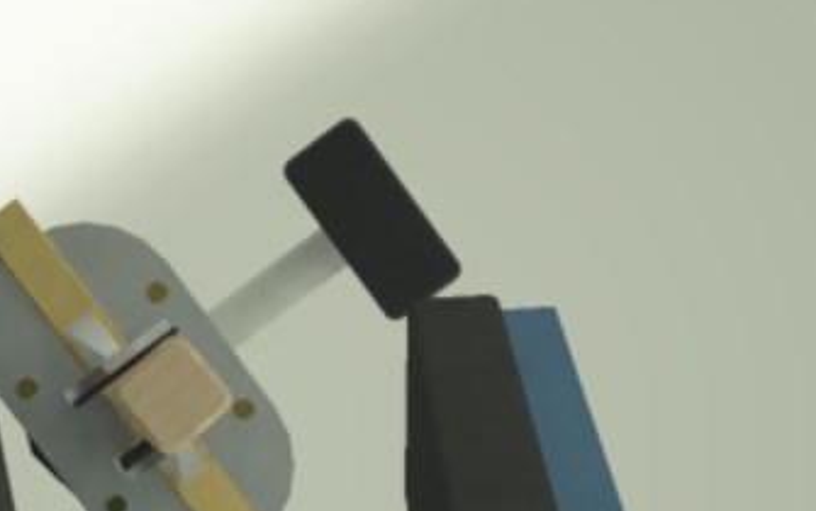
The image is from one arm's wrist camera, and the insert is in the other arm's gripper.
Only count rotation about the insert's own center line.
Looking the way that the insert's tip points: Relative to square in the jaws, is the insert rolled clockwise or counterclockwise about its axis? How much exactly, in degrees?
Clockwise, 4.3 degrees
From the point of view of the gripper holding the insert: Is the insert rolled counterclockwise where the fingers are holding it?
No
